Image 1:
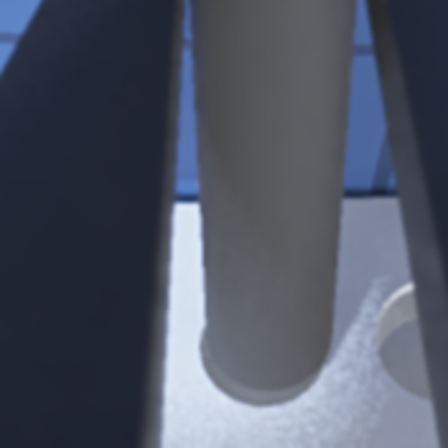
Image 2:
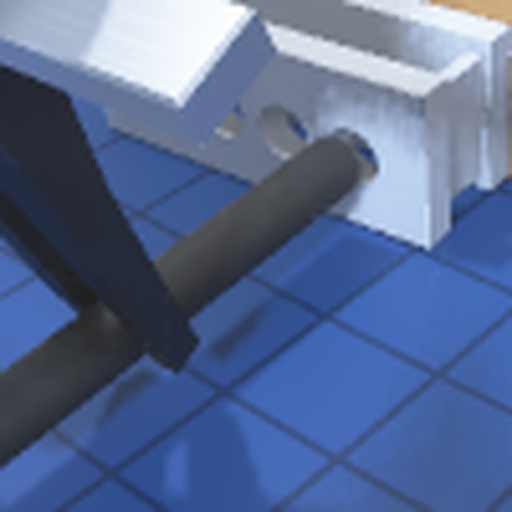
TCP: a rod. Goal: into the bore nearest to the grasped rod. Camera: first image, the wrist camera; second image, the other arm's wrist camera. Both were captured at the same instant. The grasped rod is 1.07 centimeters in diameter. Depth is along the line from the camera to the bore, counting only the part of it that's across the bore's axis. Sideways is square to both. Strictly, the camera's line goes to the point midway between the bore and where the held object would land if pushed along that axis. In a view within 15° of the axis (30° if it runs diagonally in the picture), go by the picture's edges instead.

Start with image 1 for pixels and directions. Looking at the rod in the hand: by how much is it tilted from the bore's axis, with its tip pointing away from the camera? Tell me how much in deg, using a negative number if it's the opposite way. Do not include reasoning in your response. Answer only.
-0.3

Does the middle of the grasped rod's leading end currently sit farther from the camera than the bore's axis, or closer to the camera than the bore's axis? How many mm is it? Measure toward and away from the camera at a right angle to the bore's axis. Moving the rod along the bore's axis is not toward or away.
Closer, 0.5 mm

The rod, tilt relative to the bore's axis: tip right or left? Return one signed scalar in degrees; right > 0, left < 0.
-1.5

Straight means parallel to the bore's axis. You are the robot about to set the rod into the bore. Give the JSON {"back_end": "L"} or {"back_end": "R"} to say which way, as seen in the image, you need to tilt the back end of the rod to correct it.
{"back_end": "L"}

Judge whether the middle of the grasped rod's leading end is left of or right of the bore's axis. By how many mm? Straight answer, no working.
Right, 0.5 mm

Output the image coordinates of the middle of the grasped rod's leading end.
(268, 329)

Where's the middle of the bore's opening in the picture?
(263, 344)

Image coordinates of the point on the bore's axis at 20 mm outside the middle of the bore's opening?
(257, 222)

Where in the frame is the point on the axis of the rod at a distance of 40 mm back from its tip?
(272, 38)

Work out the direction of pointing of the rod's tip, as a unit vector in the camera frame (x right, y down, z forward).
[0.00, 0.70, 0.71]

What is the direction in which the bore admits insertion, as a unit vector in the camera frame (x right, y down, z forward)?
[0.02, 0.70, 0.72]

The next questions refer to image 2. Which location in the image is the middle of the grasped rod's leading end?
(337, 163)

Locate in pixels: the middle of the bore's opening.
(352, 157)

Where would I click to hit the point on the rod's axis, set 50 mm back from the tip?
(134, 318)

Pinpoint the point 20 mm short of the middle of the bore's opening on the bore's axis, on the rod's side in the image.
(281, 213)

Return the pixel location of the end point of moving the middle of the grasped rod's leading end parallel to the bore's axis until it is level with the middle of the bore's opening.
(349, 153)

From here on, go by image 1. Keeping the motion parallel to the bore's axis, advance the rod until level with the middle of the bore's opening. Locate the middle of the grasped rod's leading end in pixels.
(269, 349)
